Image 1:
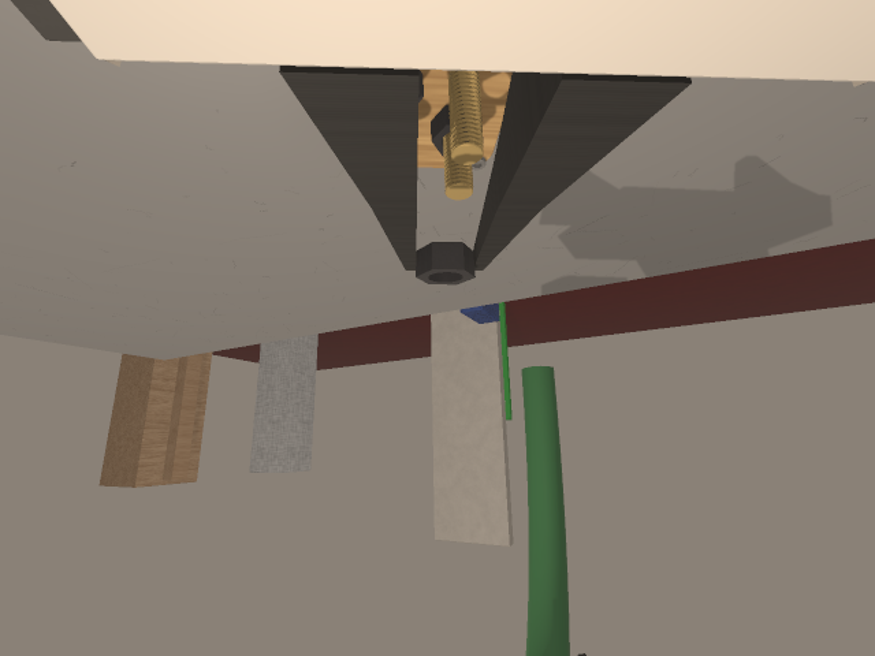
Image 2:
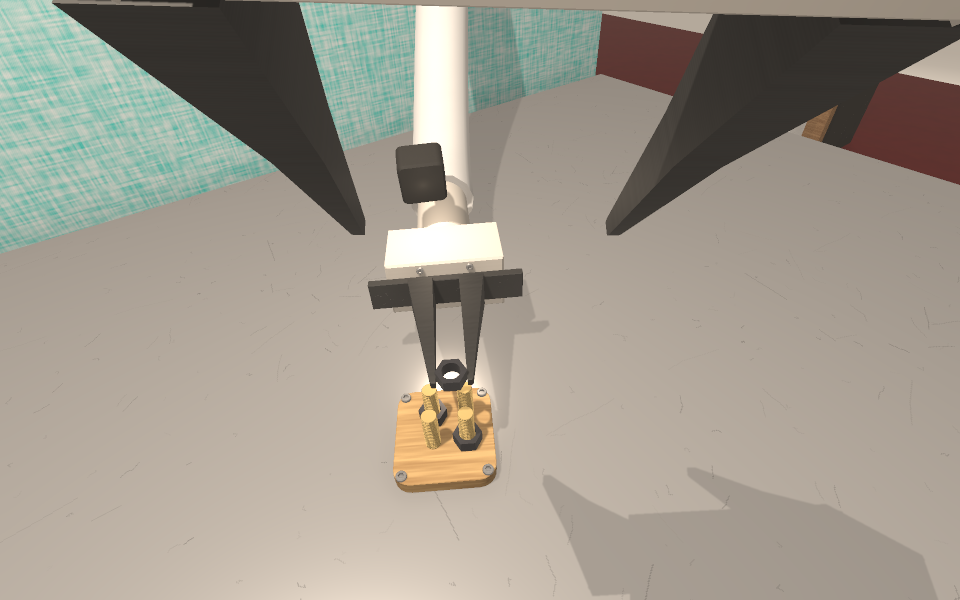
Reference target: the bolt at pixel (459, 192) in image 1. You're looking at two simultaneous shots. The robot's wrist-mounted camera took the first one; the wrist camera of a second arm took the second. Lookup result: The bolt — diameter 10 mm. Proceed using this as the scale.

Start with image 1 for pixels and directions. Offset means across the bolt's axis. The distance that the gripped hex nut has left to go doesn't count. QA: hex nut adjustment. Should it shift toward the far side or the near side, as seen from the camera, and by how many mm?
Far side, 7 mm

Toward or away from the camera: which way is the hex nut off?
Toward the camera

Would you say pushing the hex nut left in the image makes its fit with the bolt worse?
Yes

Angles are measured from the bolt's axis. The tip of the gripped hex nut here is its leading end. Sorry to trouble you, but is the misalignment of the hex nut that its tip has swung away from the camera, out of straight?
No
